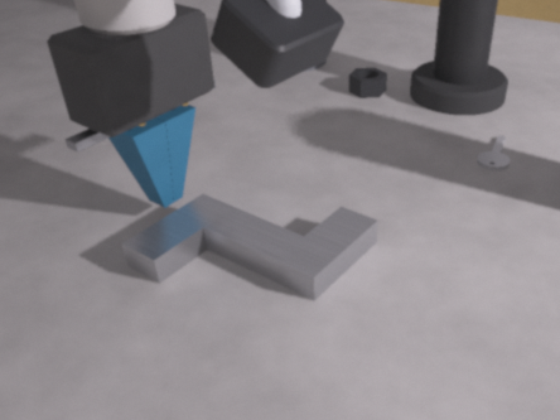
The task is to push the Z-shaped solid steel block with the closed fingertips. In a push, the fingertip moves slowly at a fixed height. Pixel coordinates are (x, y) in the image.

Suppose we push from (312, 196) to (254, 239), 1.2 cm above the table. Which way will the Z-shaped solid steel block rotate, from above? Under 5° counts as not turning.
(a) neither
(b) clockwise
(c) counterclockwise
a
